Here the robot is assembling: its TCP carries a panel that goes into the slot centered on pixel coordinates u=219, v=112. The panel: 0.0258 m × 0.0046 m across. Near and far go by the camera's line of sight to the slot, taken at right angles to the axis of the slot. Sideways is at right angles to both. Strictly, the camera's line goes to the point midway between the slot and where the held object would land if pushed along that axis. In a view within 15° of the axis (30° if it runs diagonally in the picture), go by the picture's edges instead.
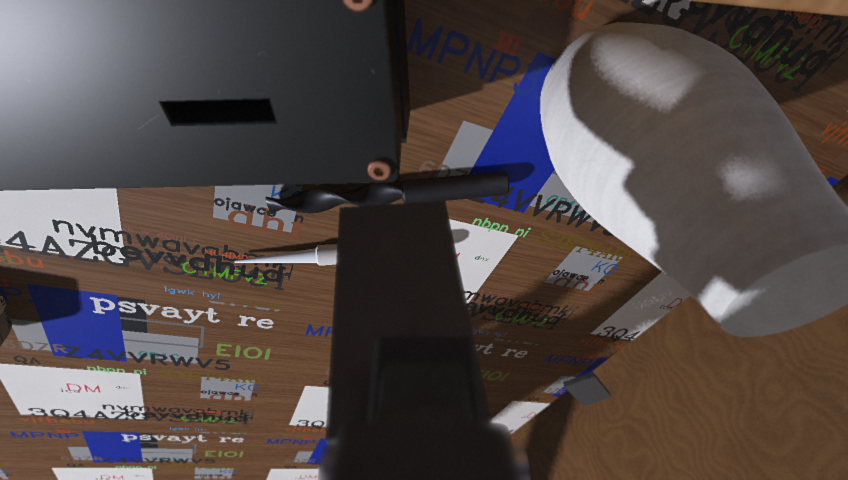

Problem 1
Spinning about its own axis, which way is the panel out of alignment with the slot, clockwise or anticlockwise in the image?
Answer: It's out clockwise.
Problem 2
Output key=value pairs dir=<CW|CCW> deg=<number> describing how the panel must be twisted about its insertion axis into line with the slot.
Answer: dir=CCW deg=2
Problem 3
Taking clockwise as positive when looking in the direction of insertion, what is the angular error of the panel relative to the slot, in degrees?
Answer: 2°
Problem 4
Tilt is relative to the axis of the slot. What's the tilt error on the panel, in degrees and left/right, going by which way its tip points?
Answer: 6° left
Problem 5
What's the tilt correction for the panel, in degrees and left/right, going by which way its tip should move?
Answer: 6° right
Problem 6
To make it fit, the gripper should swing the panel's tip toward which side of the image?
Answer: Right
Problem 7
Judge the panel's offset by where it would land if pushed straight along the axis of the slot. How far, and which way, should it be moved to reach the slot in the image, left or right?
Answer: 47 mm left
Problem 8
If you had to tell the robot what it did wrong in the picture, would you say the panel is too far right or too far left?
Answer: I'd say it's too far right.
